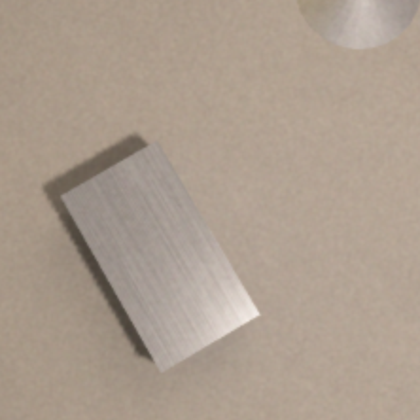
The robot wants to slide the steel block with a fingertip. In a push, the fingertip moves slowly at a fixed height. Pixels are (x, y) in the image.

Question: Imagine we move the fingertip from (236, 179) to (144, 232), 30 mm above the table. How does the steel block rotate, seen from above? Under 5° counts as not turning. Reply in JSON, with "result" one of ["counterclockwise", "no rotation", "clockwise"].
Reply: {"result": "counterclockwise"}
